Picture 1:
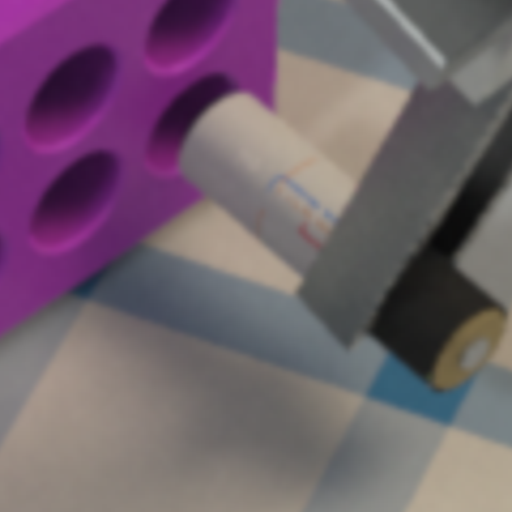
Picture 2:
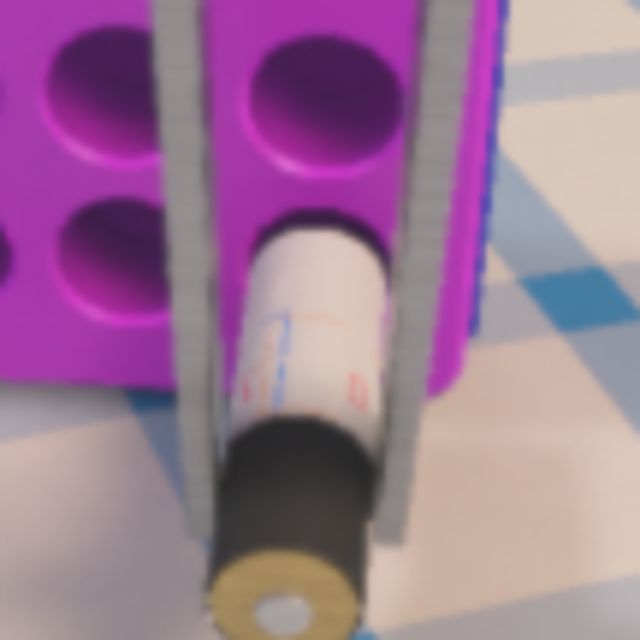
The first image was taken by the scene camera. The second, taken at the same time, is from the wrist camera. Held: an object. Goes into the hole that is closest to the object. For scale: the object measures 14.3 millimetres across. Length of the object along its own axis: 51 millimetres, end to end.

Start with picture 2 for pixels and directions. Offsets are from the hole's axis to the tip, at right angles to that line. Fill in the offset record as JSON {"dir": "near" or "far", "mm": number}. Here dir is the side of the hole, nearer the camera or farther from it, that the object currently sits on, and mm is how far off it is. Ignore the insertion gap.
{"dir": "near", "mm": 2.0}
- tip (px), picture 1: (216, 135)
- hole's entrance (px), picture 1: (192, 125)
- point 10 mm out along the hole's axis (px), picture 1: (241, 166)
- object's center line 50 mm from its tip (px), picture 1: (470, 349)
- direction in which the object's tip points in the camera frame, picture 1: [-0.63, -0.61, 0.47]
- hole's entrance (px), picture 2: (319, 273)
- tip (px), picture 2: (317, 283)
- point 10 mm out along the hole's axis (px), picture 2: (314, 326)
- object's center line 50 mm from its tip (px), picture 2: (284, 607)
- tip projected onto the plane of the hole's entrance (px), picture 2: (319, 258)
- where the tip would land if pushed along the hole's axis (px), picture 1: (193, 115)
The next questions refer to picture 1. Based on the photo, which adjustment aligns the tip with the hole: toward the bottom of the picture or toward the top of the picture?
down
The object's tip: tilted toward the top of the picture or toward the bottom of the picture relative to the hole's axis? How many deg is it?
0°
